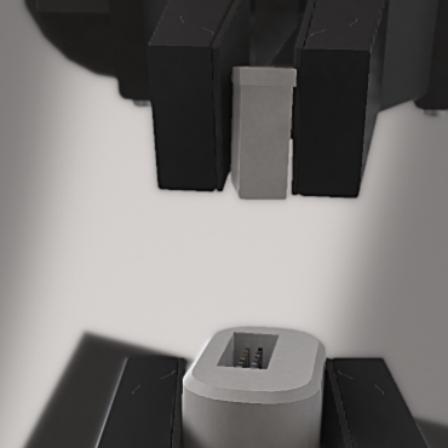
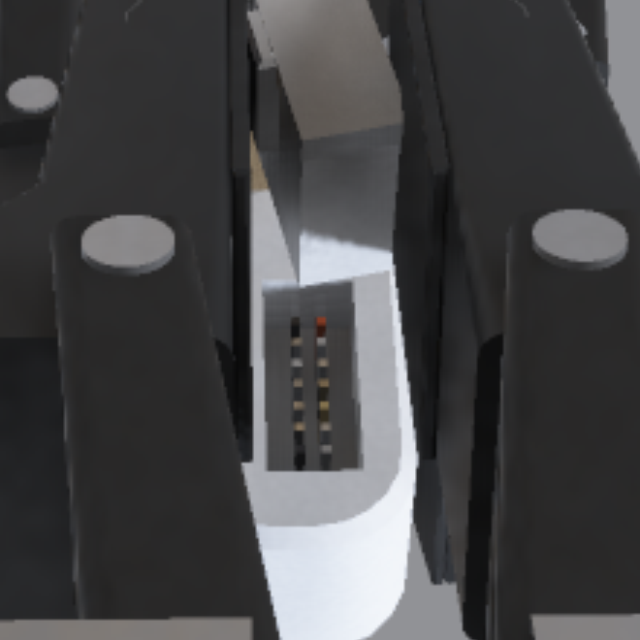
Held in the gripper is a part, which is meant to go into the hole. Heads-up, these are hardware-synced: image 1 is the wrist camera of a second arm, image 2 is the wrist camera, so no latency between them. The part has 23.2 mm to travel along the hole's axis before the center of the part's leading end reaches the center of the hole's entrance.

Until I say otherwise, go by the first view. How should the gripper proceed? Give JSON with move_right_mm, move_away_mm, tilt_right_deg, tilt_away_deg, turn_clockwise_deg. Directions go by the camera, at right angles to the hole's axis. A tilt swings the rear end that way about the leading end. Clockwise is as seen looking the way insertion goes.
{"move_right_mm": -0.2, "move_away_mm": -0.2, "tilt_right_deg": 0, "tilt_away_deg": 0, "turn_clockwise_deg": 12}
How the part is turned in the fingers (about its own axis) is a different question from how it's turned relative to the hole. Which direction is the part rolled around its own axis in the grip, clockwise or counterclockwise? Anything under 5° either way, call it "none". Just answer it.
counterclockwise
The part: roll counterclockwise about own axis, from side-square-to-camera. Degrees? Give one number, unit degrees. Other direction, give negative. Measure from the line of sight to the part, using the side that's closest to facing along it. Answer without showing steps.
6
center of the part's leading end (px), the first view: x=256, y=191
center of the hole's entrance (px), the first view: x=249, y=349
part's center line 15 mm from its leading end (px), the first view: x=261, y=77
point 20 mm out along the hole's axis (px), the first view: x=254, y=214
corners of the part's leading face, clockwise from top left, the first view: x=230, y=183, x=273, y=184, x=287, y=201, x=238, y=200
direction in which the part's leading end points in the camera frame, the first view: [-0.02, 0.92, 0.38]
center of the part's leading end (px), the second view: x=314, y=185
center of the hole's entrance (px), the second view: x=311, y=372
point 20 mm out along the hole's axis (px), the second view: x=316, y=211
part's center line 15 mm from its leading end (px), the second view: x=319, y=38
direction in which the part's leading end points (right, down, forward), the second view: [0.02, 0.66, 0.75]
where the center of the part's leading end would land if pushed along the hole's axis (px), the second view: x=308, y=375
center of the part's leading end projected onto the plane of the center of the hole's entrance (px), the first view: x=251, y=349
